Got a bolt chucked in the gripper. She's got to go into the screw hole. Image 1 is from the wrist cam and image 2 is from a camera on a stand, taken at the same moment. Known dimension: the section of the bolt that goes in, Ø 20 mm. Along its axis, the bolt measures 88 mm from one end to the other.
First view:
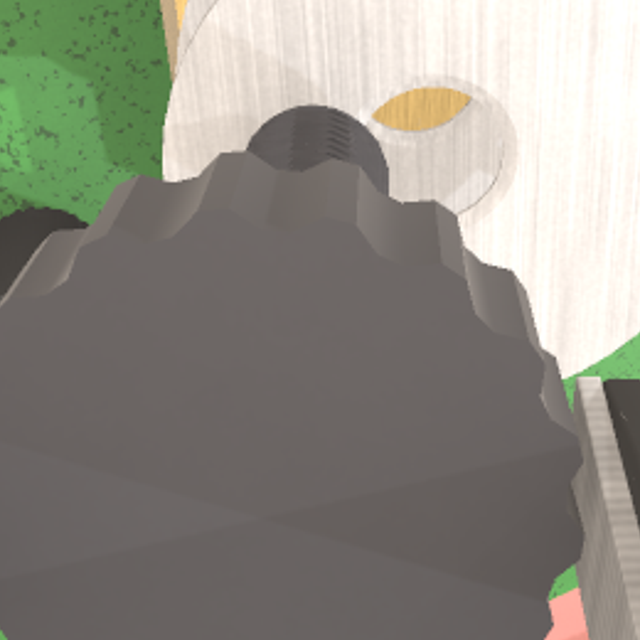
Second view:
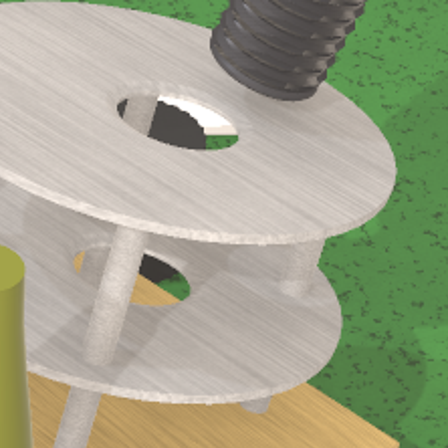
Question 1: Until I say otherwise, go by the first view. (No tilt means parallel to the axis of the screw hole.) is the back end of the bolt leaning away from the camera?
no
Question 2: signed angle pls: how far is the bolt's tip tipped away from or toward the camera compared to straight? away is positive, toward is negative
+11.2°
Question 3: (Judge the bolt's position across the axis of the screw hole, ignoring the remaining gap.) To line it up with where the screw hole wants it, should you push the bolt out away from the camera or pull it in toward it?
Push out
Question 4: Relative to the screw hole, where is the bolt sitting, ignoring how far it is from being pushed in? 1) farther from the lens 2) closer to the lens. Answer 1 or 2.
2
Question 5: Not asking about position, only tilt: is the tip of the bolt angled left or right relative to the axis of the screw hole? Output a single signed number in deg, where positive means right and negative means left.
2.1
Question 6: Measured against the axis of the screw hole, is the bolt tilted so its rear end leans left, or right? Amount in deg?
2.1° left
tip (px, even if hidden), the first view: (314, 176)
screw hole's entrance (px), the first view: (430, 159)
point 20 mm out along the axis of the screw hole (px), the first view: (443, 232)
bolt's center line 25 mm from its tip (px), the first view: (305, 239)
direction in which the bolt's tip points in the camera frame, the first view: [-0.01, -0.47, 0.88]
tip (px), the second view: (261, 67)
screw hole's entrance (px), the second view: (179, 115)
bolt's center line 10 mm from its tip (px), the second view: (290, 15)
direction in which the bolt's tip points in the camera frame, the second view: [-0.33, 0.69, 0.64]
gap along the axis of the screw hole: 7 mm
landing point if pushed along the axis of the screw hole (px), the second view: (250, 103)
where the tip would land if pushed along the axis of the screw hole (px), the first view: (314, 153)
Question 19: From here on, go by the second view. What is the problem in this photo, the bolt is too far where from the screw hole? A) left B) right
B
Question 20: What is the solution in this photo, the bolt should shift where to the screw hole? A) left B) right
A
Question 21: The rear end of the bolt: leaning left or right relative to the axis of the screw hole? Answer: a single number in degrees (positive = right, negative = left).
10.7
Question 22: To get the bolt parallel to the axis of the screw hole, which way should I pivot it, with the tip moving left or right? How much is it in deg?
10.7° right
